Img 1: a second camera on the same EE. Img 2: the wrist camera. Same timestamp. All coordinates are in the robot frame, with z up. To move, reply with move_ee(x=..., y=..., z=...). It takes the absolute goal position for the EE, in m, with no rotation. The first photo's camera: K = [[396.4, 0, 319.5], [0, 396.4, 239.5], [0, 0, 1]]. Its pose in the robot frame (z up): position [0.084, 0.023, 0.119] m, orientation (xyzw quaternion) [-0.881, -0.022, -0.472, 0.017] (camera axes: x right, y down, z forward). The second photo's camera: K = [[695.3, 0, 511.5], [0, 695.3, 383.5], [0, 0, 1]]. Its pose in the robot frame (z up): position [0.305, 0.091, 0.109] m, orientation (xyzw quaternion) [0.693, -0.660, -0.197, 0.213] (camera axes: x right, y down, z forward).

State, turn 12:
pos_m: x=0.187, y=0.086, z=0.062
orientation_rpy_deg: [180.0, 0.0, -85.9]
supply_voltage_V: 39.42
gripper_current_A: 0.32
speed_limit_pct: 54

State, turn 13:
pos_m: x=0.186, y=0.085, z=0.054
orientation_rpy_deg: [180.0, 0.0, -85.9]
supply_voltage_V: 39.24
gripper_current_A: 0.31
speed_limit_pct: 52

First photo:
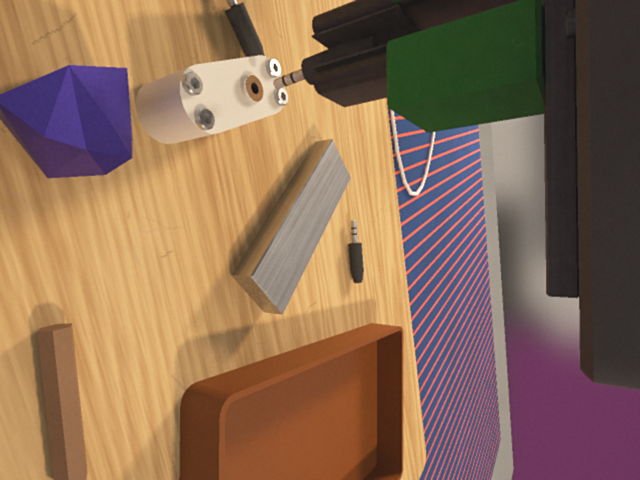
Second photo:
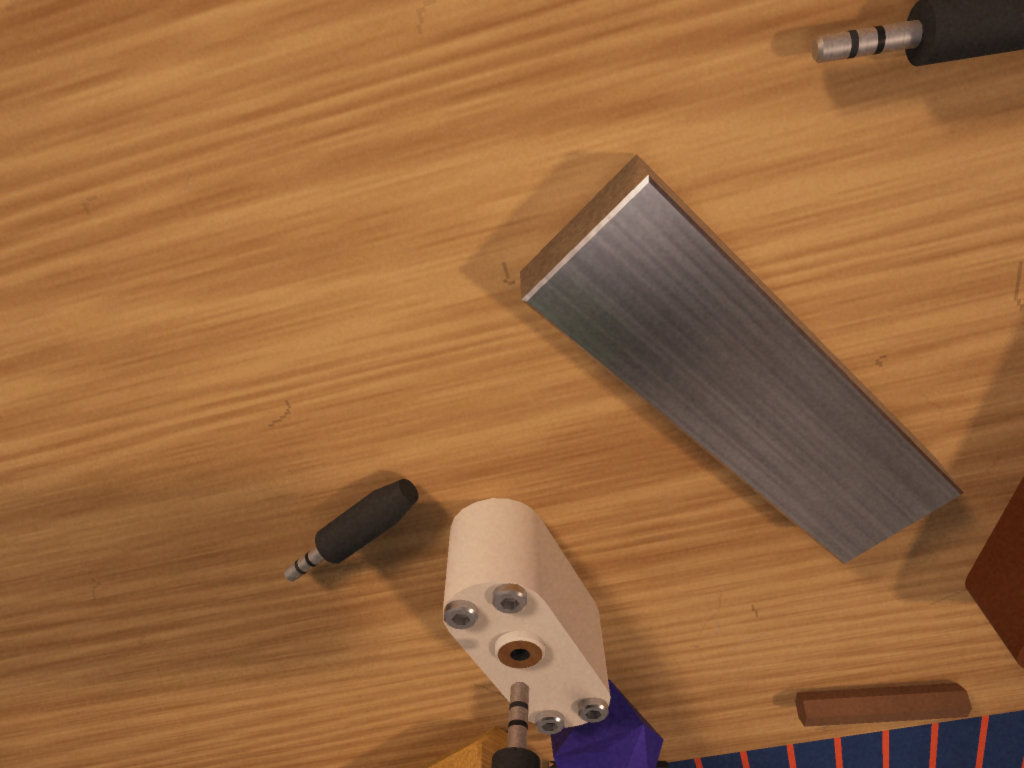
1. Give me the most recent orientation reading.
[180.0, 0.0, -85.9]
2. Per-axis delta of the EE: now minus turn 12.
x=-0.001, y=-0.001, z=-0.008
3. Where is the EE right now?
x=0.186, y=0.085, z=0.054
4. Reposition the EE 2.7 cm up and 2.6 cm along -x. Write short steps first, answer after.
Now at x=0.186, y=0.085, z=0.054
Move by x=-0.026, y=0.000, z=0.027
x: 0.186 - 0.026 = 0.160
y: 0.085 + 0.000 = 0.085
z: 0.054 + 0.027 = 0.081
So: move_ee(x=0.160, y=0.085, z=0.081)
